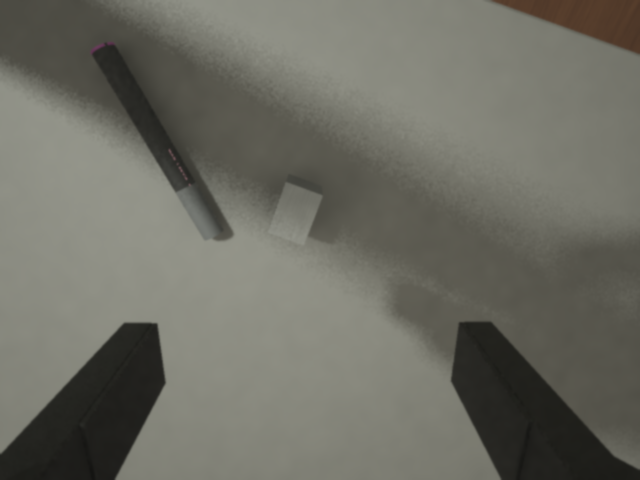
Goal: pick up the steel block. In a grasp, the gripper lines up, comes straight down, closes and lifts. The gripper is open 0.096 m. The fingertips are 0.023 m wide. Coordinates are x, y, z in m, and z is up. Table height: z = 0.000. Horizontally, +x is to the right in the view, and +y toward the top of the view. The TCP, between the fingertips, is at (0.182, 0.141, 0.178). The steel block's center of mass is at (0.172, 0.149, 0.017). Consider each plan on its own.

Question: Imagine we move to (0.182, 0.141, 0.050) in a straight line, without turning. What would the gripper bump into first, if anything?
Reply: Nothing

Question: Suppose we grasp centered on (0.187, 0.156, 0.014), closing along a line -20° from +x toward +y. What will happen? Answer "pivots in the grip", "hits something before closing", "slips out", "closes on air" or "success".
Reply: success

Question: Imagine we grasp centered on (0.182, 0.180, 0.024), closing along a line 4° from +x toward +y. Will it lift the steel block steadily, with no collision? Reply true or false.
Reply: false
